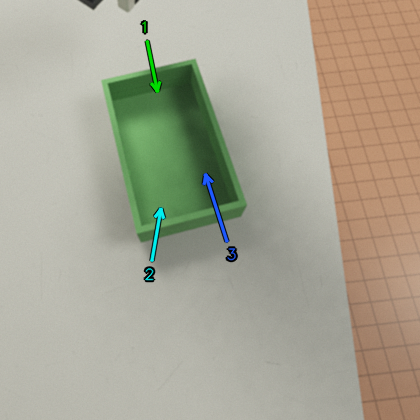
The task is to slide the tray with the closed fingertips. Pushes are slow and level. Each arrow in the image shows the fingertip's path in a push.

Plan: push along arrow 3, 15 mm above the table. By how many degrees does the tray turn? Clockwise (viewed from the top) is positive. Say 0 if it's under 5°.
-14
